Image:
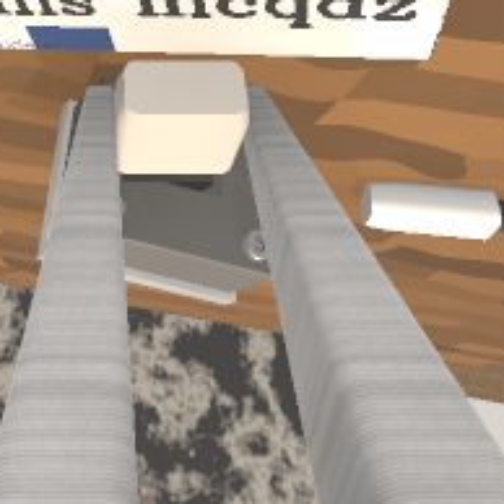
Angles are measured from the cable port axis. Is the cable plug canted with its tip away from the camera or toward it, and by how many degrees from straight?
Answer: Tip away from the camera, 14.6°

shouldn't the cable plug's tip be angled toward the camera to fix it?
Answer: yes

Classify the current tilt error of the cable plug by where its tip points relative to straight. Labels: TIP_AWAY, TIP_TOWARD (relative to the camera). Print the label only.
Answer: TIP_AWAY

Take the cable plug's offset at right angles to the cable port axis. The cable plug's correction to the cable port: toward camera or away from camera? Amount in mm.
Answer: Away from camera, 6.3 mm.

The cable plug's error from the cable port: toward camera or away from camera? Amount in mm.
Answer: Toward camera, 6.3 mm.

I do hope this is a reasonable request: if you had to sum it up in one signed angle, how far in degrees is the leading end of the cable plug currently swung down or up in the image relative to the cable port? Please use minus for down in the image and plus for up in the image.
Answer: -14.0°

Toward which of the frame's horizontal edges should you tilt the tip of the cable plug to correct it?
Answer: Toward the top edge

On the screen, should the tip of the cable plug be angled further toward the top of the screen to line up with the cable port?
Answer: Yes

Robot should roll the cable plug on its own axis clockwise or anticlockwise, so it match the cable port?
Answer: clockwise

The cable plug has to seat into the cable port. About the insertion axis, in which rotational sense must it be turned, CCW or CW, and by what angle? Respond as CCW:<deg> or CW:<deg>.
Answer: CW:7.7
